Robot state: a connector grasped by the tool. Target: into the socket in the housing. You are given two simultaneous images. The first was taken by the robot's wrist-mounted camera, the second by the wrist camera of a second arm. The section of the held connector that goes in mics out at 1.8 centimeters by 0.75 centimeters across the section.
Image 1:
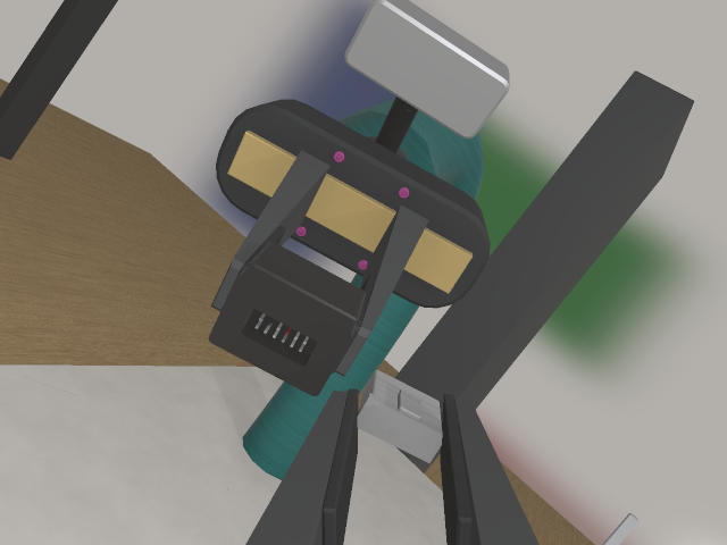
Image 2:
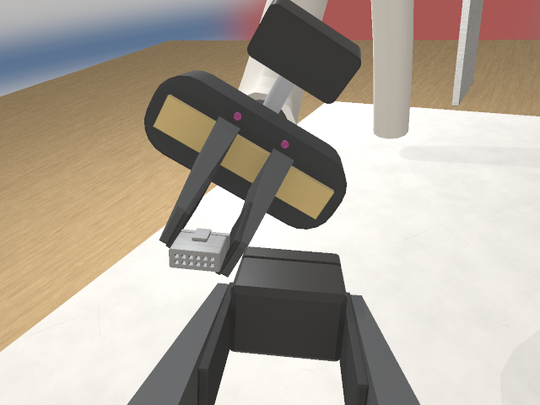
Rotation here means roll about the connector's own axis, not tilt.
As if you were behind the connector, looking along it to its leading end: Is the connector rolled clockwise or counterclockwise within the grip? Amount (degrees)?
26.4° clockwise
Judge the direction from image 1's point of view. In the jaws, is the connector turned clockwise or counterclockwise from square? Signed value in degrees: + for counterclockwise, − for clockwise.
-26.4
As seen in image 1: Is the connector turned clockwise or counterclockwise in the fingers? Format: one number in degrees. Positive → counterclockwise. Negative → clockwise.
-26.4
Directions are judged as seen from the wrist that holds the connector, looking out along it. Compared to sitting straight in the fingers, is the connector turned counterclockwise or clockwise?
Clockwise
